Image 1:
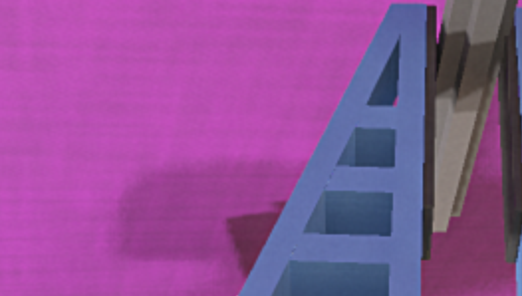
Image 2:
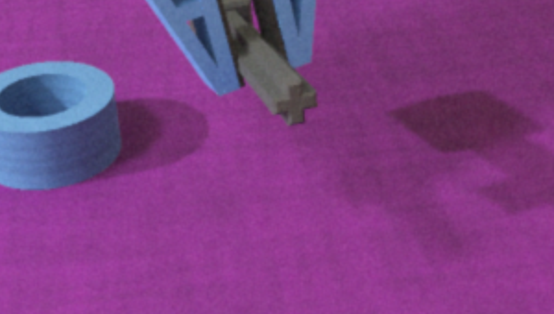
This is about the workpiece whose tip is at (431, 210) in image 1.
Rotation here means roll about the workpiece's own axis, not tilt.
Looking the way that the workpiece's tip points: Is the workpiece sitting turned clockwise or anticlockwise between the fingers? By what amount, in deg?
9 degrees anticlockwise
